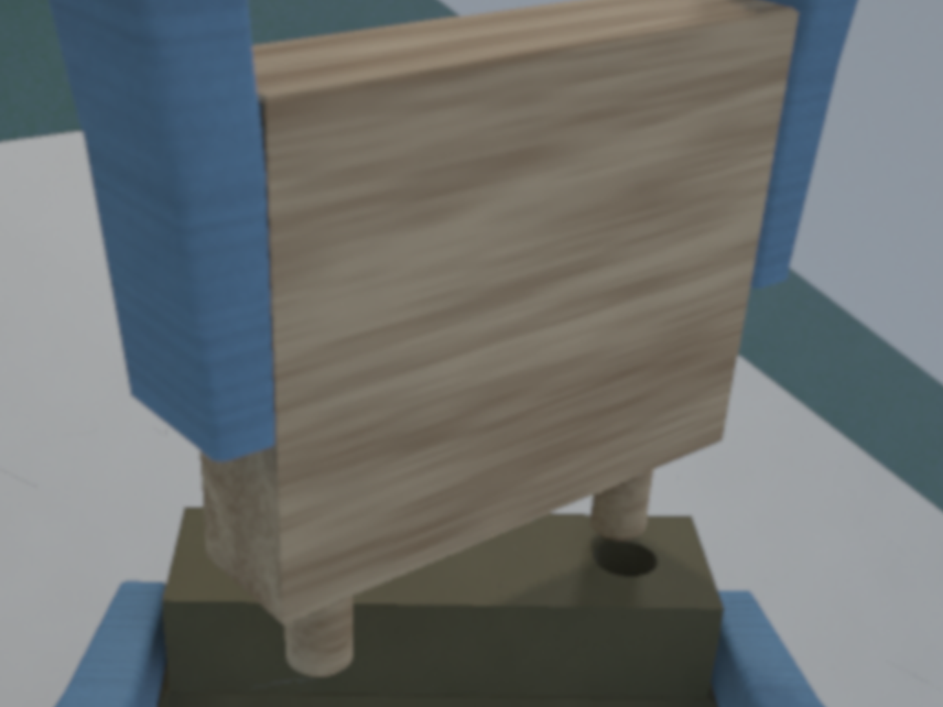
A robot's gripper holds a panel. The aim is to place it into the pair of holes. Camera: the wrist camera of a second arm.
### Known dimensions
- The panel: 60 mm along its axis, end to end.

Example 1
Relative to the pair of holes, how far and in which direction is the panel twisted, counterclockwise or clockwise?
It's twisted 37° counterclockwise.
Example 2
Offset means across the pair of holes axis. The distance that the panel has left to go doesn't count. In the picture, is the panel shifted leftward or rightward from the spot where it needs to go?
It's shifted rightward.
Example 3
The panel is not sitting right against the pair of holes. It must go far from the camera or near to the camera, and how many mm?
Far from the camera, by 8.5 mm.
